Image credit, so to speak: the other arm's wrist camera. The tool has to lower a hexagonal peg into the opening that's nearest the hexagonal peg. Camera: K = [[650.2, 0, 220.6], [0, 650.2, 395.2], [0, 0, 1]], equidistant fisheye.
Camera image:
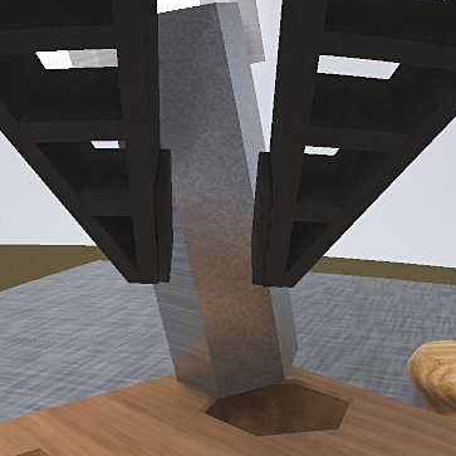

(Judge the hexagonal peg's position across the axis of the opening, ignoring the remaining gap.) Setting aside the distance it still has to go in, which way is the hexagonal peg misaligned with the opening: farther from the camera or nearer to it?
Farther
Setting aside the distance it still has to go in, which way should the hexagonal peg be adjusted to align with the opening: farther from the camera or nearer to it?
Nearer
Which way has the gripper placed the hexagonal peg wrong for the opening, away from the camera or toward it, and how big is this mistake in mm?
Away from the camera, 14.5 mm.
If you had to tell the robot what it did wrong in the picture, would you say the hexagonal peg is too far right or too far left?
I'd say it's too far left.
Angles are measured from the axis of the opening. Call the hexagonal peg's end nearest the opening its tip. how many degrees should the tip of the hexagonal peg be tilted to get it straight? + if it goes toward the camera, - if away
+11°
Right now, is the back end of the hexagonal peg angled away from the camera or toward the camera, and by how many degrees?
Toward the camera, 11 degrees
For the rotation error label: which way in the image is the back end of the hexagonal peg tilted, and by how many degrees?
Left, 10°
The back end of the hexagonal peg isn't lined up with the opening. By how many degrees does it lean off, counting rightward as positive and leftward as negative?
-10°
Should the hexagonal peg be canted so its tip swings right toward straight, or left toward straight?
Left
